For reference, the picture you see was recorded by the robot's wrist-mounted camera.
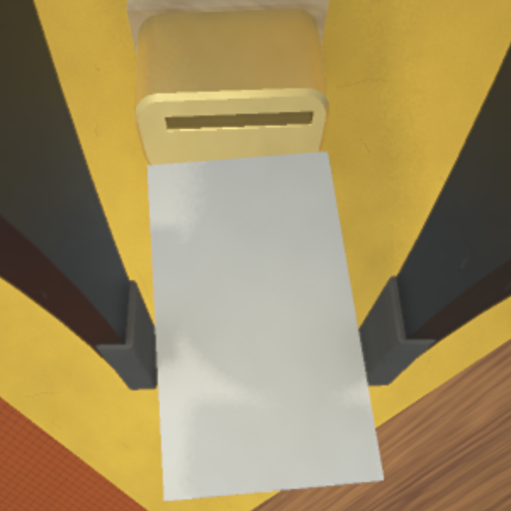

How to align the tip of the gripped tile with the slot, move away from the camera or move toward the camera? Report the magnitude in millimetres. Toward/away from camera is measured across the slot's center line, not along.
Away, 17.0 mm

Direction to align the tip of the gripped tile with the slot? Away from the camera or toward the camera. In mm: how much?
Away, 17.0 mm

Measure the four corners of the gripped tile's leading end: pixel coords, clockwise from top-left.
(147, 164), (327, 150), (324, 163), (150, 176)

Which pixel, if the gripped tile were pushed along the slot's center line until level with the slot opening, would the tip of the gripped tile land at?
(233, 70)

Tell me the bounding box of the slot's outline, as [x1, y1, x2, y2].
[165, 111, 313, 130]

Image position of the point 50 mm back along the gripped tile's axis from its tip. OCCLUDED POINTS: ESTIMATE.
(254, 317)

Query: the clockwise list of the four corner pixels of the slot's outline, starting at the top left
(165, 117), (313, 111), (311, 124), (167, 130)

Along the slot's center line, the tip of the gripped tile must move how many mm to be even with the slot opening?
38.3 mm

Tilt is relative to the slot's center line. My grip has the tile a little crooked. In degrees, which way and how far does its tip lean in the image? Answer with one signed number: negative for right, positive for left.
2.9°

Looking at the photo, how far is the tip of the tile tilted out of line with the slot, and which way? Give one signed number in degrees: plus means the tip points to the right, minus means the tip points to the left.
-2.9°

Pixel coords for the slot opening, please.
(239, 121)

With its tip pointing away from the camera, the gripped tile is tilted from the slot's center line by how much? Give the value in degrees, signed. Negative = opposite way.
-3.2

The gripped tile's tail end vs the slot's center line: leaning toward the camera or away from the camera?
Away

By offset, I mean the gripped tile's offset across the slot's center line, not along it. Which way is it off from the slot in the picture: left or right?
Left

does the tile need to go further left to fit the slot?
no

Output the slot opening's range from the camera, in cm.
17.9 cm

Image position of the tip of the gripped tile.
(237, 164)

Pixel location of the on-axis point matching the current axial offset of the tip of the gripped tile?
(244, 207)

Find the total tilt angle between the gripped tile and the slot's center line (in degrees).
4.3°
